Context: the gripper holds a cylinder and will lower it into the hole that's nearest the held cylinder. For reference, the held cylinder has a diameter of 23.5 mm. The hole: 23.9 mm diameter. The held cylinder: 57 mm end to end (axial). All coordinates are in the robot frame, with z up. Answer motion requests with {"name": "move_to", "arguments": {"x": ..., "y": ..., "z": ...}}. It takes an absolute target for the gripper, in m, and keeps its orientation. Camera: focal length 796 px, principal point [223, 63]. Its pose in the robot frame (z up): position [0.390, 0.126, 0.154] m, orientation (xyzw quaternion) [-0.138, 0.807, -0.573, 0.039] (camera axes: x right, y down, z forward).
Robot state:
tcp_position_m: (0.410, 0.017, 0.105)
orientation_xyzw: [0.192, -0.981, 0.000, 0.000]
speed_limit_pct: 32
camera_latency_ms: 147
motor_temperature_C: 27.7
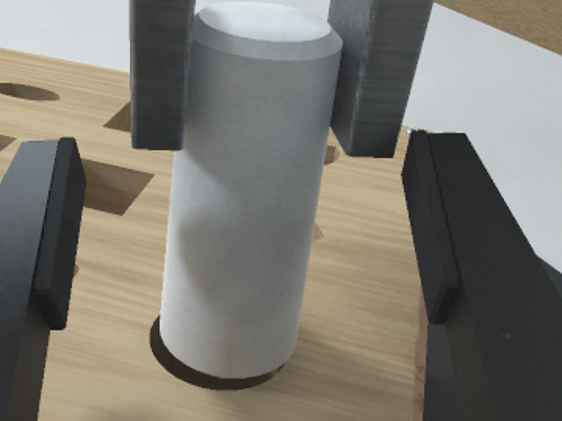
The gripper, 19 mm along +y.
{"name": "move_to", "arguments": {"x": 0.410, "y": 0.036, "z": 0.105}}
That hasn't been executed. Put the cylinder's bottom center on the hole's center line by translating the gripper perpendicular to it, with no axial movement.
{"name": "move_to", "arguments": {"x": 0.411, "y": 0.018, "z": 0.105}}
